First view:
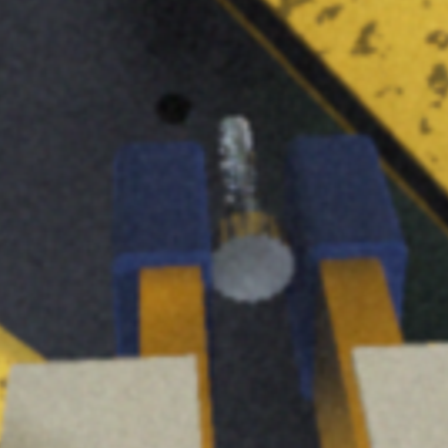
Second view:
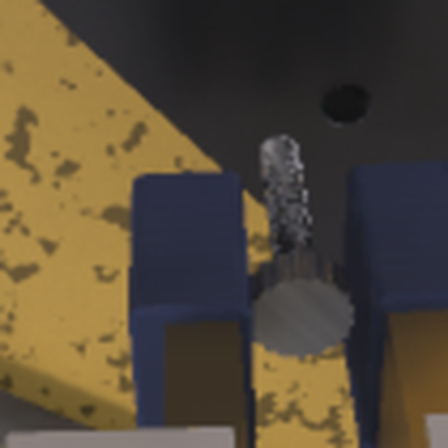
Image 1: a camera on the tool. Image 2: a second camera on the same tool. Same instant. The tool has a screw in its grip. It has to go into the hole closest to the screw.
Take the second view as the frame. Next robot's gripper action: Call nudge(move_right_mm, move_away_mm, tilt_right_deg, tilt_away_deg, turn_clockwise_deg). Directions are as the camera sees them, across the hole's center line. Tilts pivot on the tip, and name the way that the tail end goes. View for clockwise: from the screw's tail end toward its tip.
nudge(7.7, 0.1, 0, 0, 0)
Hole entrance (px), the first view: [173, 110]
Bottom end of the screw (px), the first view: [233, 128]
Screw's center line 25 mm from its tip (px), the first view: [250, 259]
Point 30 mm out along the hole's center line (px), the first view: [180, 261]
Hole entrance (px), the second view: [346, 105]
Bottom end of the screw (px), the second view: [279, 150]
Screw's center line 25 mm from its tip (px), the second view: [299, 309]
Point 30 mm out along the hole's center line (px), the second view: [383, 285]
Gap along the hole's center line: 6.4 mm
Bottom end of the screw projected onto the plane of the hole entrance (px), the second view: [274, 116]
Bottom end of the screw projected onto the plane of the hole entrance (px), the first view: [229, 101]
